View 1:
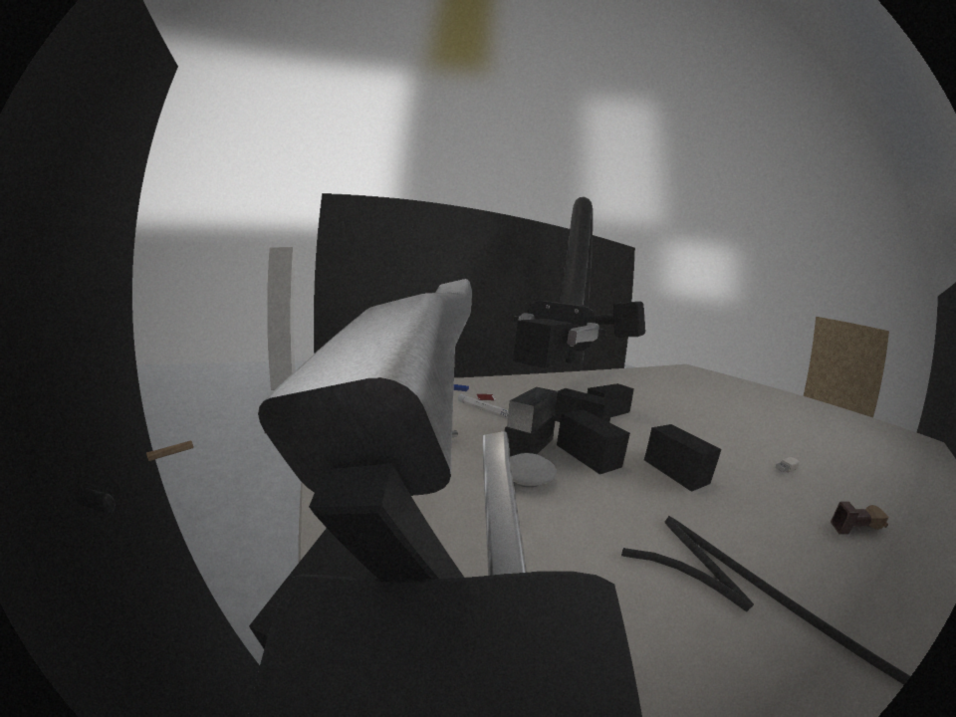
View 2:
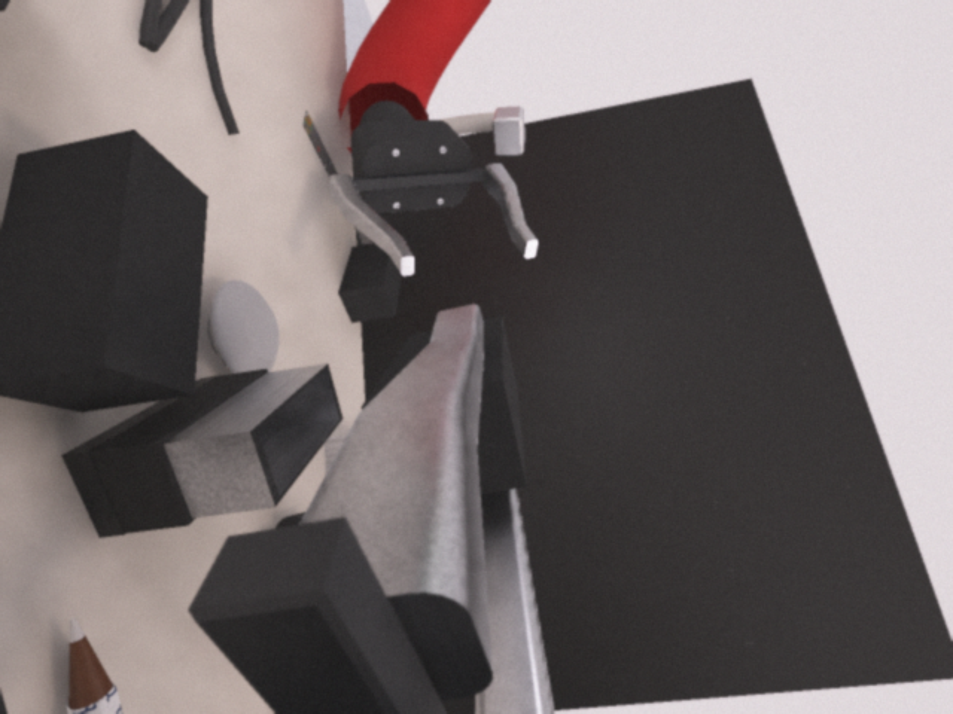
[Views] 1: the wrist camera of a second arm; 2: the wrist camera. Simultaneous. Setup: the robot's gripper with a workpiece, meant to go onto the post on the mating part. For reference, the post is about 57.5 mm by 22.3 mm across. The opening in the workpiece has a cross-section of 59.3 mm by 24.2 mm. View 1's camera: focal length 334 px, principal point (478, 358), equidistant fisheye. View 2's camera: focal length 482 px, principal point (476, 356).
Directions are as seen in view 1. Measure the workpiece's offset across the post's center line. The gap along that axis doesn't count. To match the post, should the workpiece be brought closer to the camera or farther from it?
Closer
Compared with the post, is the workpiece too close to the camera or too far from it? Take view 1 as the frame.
Too far
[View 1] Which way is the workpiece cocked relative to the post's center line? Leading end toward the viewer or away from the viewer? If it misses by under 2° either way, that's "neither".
neither
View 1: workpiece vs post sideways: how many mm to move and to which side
3.2 mm, left
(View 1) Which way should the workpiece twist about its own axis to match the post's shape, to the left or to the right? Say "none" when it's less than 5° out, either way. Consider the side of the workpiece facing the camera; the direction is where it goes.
none
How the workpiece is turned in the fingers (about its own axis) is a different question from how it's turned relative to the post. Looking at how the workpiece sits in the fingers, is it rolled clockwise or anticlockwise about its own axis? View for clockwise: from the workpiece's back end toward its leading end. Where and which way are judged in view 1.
Clockwise
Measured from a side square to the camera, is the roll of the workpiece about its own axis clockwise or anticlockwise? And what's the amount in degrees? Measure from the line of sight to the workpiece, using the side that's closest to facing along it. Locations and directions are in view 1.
Clockwise, 19°
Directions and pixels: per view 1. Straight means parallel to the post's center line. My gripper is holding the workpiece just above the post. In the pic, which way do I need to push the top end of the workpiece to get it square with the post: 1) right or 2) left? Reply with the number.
2
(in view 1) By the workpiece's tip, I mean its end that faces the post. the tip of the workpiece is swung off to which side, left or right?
left
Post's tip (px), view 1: (535, 395)
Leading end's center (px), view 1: (542, 359)
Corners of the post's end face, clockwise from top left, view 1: (509, 400), (536, 386), (557, 391), (534, 406)
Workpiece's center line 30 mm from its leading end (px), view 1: (547, 325)
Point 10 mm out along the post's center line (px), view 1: (536, 384)
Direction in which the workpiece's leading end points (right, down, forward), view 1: [-0.10, 0.97, 0.21]
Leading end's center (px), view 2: (402, 406)
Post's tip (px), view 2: (306, 423)
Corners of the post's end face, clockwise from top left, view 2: (249, 431), (328, 363), (343, 418), (275, 507)
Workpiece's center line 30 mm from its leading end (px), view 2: (500, 387)
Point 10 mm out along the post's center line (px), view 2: (336, 419)
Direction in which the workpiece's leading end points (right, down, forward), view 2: [-0.97, 0.19, 0.11]
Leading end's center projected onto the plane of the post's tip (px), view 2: (300, 421)
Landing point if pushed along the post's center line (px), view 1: (538, 395)
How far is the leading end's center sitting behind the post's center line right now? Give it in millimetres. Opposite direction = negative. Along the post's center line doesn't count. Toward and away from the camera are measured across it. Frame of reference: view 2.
-3.6
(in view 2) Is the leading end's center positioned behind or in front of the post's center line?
In front
